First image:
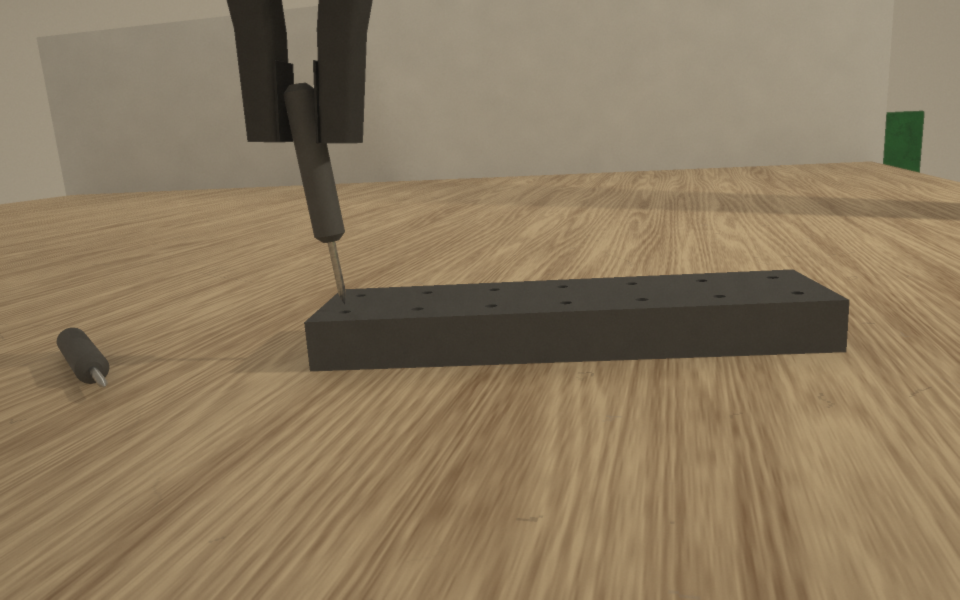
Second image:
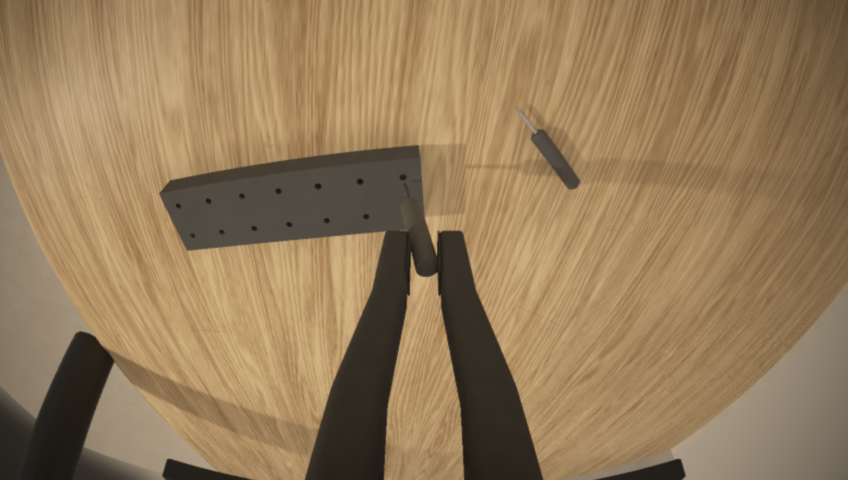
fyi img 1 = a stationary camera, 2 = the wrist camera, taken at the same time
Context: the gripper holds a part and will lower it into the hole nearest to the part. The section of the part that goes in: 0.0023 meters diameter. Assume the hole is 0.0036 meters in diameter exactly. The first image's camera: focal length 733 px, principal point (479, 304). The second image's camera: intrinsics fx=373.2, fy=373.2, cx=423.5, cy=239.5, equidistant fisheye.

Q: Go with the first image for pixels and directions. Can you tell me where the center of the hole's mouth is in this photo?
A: (344, 312)

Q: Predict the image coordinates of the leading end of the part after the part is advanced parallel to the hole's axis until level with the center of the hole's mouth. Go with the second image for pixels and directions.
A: (404, 181)

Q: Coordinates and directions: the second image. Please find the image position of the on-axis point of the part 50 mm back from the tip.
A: (422, 249)

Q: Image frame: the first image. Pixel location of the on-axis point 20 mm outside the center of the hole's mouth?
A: (337, 243)

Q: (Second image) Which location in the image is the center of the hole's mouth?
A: (403, 177)

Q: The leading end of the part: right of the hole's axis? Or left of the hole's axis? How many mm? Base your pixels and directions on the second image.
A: 0 mm

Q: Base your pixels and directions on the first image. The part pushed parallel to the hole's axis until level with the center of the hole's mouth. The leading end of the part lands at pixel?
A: (345, 310)

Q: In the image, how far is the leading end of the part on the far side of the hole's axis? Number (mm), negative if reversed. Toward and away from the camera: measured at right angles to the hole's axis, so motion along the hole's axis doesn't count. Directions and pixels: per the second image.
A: 2

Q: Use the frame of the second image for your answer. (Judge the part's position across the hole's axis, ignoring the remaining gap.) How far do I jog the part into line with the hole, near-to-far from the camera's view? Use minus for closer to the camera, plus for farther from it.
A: -2 mm

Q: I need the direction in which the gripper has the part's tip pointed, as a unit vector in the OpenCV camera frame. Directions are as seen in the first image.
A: [0.16, 0.96, 0.22]

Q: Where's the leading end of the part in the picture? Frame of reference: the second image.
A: (404, 182)

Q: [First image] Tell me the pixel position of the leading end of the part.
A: (344, 304)

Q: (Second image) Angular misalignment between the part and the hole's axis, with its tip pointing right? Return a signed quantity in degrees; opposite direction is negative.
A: -6

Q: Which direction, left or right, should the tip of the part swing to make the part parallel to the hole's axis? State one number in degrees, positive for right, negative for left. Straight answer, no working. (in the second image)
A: 6

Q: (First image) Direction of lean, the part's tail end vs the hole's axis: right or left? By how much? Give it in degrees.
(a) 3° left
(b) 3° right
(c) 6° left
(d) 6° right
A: c

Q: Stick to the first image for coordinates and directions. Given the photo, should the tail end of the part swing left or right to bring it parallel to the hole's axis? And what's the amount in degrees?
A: right, 6°

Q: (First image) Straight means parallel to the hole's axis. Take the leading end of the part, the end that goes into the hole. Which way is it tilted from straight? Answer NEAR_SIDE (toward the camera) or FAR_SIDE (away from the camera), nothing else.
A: NEAR_SIDE

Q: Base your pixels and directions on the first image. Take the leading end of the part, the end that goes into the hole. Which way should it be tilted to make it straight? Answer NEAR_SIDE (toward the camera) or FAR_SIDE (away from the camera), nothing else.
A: FAR_SIDE

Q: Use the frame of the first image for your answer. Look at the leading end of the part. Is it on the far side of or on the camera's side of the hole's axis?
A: far side

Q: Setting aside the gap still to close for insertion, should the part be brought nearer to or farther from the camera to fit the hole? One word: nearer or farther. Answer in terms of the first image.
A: nearer
